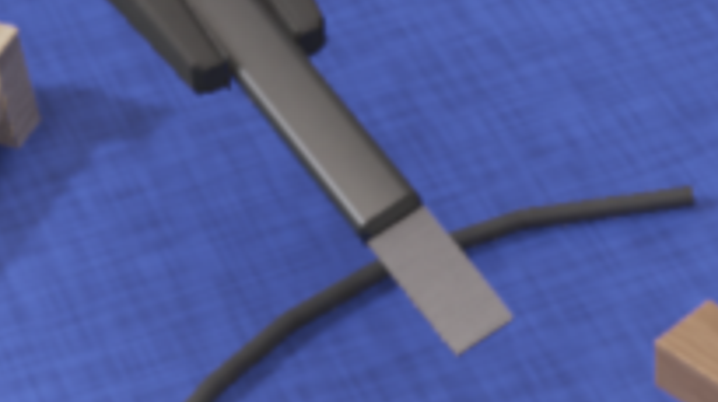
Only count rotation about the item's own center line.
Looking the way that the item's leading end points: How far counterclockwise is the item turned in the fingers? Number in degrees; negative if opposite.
-14
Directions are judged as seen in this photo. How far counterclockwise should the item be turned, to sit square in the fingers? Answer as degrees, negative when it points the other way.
-14
